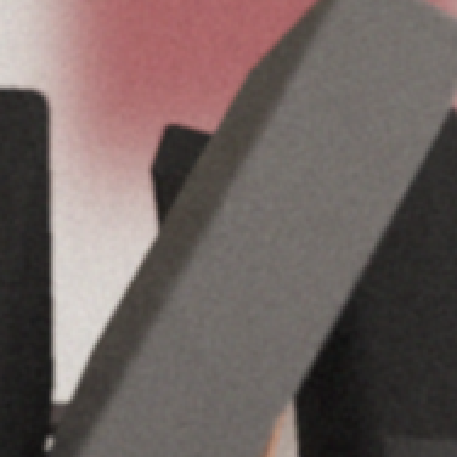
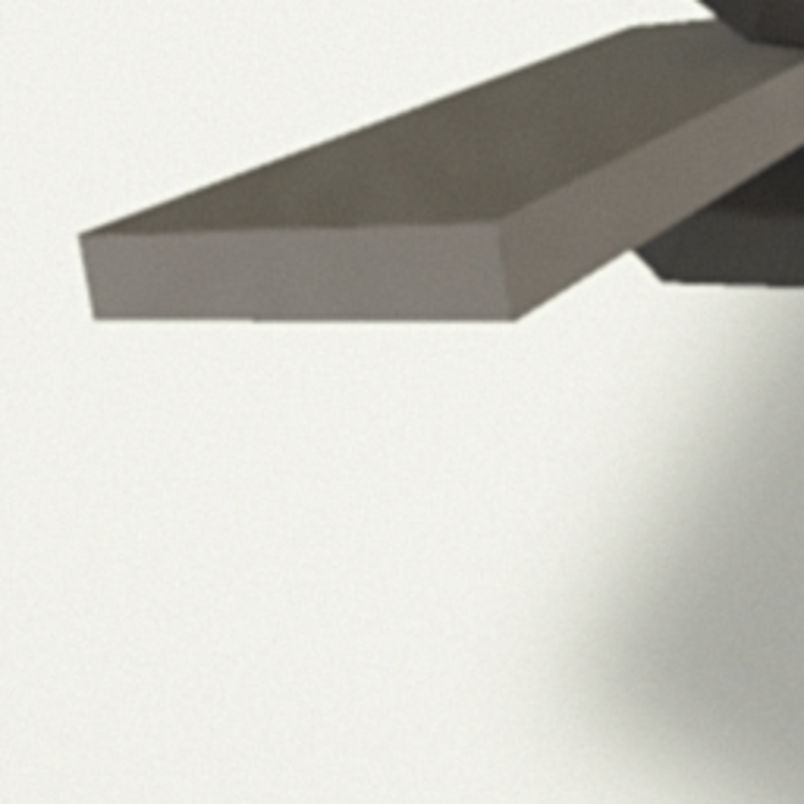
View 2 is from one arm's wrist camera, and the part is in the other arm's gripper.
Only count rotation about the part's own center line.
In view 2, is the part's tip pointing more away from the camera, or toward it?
toward
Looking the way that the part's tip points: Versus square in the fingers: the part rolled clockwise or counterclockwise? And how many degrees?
clockwise, 28.1°
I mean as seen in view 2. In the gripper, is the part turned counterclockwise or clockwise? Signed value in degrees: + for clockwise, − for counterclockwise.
-28.1
